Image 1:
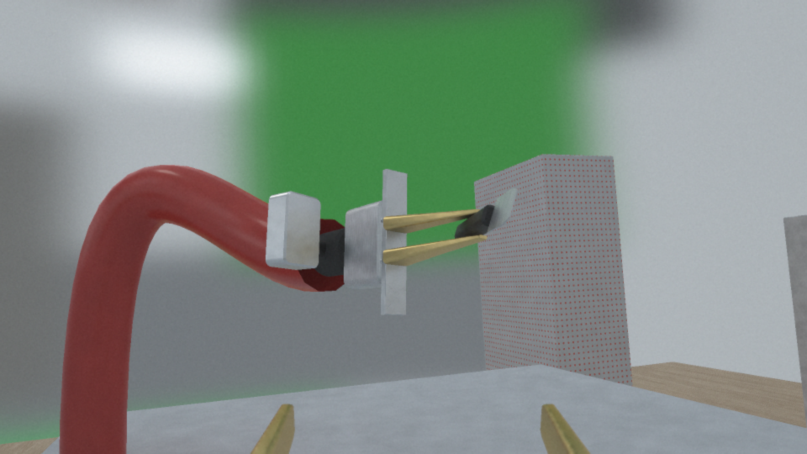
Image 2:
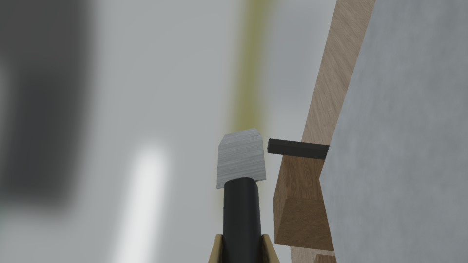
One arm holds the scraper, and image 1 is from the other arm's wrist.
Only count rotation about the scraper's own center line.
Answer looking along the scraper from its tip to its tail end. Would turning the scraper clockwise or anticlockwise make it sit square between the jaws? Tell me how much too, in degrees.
anticlockwise, 18°
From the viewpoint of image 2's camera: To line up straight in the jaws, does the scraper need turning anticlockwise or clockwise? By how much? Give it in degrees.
clockwise, 18°
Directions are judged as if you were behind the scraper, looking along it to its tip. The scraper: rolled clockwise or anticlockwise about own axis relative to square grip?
anticlockwise
